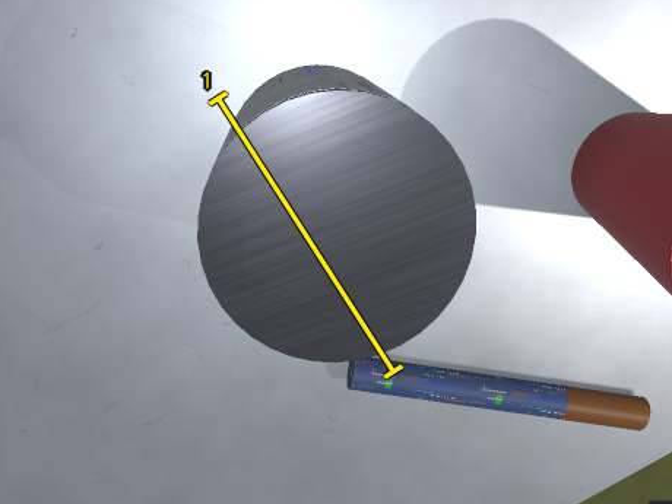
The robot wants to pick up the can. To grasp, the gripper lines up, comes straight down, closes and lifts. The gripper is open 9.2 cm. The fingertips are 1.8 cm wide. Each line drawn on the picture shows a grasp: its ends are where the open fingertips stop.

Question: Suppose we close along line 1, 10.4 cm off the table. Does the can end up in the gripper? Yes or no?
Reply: Yes
